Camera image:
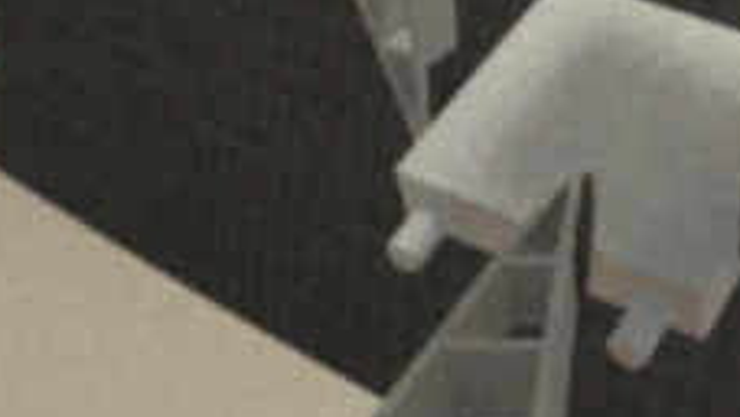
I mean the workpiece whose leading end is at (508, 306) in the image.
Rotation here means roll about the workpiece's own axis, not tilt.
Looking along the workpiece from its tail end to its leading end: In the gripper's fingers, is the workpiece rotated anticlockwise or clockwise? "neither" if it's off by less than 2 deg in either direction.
Anticlockwise
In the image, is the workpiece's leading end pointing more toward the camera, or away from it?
Toward
